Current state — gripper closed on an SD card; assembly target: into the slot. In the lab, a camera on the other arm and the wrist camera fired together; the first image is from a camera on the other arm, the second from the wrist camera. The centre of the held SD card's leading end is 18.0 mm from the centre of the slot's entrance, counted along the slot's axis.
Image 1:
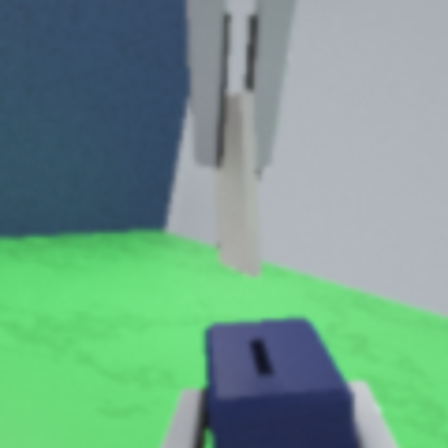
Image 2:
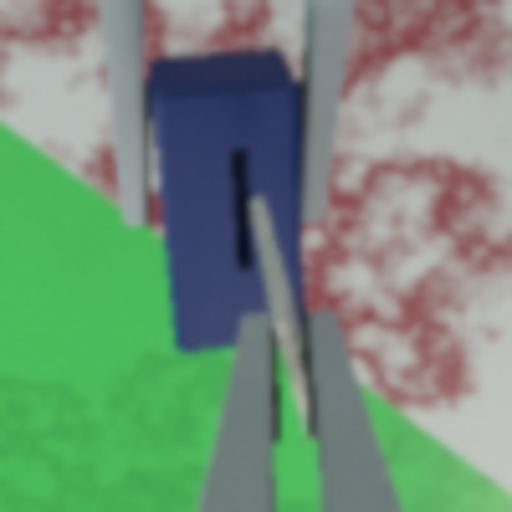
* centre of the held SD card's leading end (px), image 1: (238, 269)
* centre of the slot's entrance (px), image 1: (260, 356)
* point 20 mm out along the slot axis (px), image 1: (254, 256)
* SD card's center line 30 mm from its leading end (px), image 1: (230, 107)
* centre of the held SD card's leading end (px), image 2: (273, 256)
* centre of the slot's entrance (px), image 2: (242, 211)
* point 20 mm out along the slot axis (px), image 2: (255, 270)
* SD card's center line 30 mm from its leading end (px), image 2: (297, 373)
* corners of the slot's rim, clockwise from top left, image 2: (229, 150), (247, 148), (254, 269), (237, 271)
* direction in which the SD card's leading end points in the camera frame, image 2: [-0.12, -0.55, 0.83]
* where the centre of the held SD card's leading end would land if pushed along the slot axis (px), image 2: (260, 204)
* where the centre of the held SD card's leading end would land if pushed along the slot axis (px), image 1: (244, 359)
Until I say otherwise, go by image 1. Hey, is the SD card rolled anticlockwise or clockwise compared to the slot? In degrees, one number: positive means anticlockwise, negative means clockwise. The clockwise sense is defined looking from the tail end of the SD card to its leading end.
+11
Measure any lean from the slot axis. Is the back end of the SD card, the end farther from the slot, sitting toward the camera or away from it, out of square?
Away from it
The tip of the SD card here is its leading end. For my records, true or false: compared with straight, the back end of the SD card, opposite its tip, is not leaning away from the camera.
False
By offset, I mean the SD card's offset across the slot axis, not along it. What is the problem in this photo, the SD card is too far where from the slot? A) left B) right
A
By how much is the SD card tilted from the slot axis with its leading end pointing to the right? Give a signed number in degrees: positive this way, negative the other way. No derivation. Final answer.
-1
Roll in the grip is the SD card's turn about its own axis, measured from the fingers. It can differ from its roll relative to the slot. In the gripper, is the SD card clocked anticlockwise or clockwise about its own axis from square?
anticlockwise
